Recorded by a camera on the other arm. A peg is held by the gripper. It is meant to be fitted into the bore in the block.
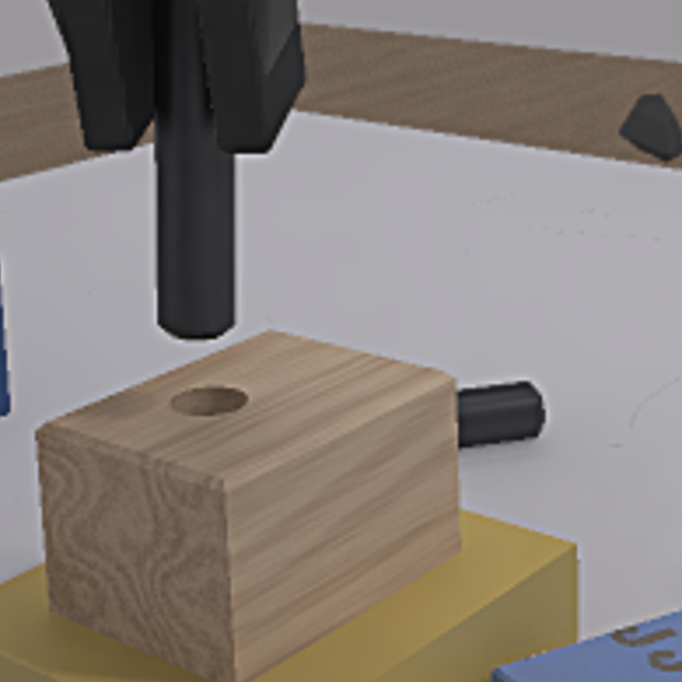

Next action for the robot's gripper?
Swing the peg's top 3° to the left, pivoting on its tip. Shift the peg 1.0 mm to the right and 2.7 mm further from the camera. Then push it straight in.
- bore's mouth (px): (208, 401)
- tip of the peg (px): (196, 330)
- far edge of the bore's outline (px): (208, 387)
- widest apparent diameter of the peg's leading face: 60 px
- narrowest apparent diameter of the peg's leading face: 20 px
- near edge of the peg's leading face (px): (197, 340)
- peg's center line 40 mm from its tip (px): (193, 9)
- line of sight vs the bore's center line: 69°
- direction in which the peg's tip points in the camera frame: [0.00, 0.98, 0.20]
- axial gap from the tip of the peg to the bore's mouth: 10.3 mm
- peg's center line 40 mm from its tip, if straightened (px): (177, 9)
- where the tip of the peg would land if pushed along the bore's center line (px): (201, 409)
